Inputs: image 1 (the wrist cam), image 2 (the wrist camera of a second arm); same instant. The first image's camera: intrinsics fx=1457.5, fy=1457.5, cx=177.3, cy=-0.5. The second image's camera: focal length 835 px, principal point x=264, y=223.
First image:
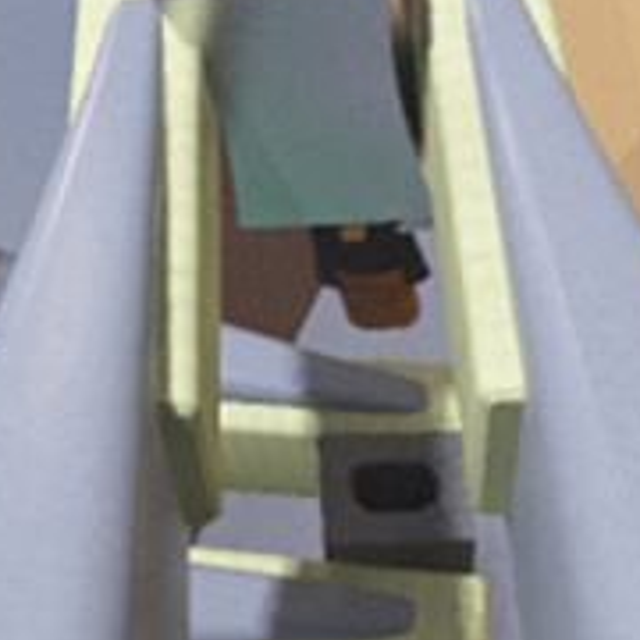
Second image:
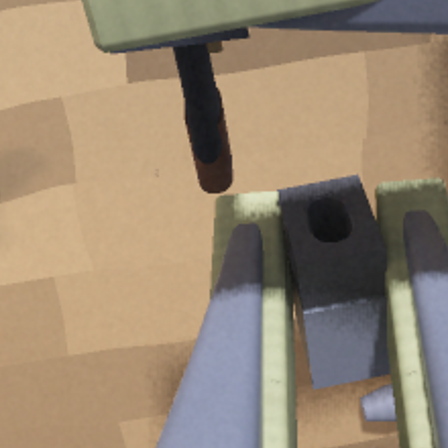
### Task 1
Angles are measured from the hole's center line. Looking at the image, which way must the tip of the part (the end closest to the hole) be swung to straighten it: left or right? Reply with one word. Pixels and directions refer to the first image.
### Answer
left

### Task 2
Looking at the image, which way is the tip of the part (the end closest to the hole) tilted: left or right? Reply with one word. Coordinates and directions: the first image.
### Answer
right

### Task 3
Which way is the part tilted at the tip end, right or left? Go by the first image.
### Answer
Right

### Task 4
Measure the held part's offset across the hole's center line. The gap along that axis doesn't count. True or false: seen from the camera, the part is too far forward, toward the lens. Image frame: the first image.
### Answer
False

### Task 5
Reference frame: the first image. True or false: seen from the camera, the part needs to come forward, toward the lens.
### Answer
True

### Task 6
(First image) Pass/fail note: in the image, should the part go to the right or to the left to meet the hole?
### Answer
To the right

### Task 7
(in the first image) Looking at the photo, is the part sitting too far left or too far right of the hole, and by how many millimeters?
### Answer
Too far left, 0.7 mm

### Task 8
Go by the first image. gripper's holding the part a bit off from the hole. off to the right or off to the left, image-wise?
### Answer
to the left

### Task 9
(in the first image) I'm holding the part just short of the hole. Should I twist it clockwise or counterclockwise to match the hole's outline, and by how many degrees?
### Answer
Counterclockwise, 6 degrees.
